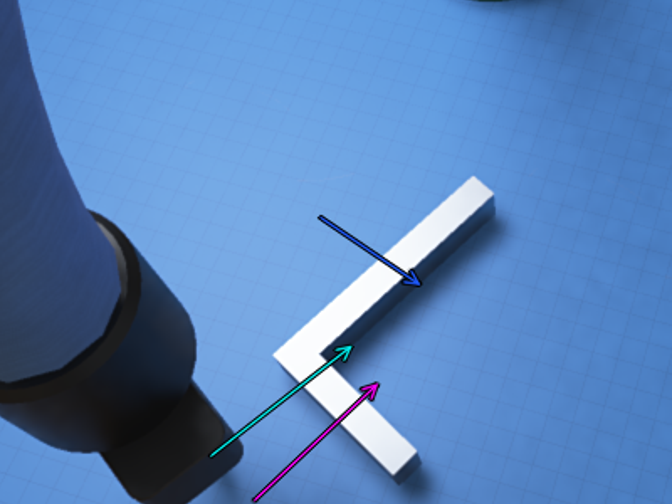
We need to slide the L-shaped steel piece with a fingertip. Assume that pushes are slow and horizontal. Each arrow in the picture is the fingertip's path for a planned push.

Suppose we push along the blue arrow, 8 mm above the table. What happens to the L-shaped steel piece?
It slides, and turns clockwise by about 20° (seen from above).
